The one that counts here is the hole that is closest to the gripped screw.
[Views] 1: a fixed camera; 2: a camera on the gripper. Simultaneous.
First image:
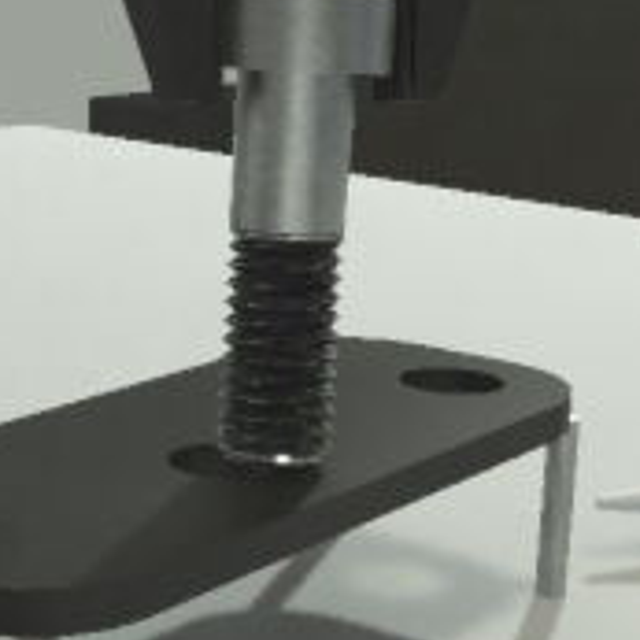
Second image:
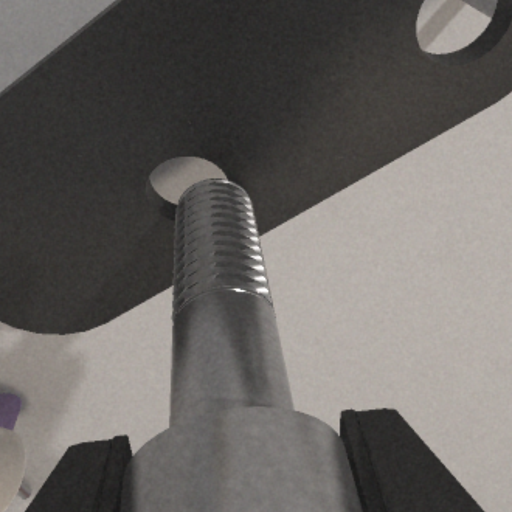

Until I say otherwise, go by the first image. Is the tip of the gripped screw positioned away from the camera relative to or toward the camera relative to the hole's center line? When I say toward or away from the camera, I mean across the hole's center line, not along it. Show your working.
The first image: tip at (273, 453), hole at (228, 460)
The second image: tip at (214, 209), hole at (188, 191)
Let g be the gap along the axis, d the offset away from the first image's camera, and s the offset to the right in the first image
s ≈ 6.0 mm
In the first image it looks 1.2 mm out along the axis: 0.96 g + 0.3 d = 1.2
In the second image it looks 3.4 mm out along the axis: 0.6 g - 0.78 d + 0.18 s = 3.4
Solving: g = 1.8 mm, d = -1.6 mm
So: toward

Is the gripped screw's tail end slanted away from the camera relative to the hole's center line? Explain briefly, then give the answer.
If it were straight, the gripped screw would be seen about 73° from end-on
It's seen about 77° from end-on
Its tail end leans 77 - 73 = 4° away from the camera, so its tip points toward the camera
So: yes
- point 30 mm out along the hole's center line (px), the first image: (236, 247)
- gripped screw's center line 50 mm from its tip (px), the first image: (295, 84)
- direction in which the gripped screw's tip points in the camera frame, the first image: [-0.04, 0.98, 0.18]
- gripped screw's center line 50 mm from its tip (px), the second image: (236, 457)
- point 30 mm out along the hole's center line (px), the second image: (181, 309)
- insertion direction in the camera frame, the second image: [-0.08, -0.56, 0.82]
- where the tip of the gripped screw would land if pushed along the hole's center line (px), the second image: (214, 203)
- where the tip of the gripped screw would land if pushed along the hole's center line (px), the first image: (272, 466)
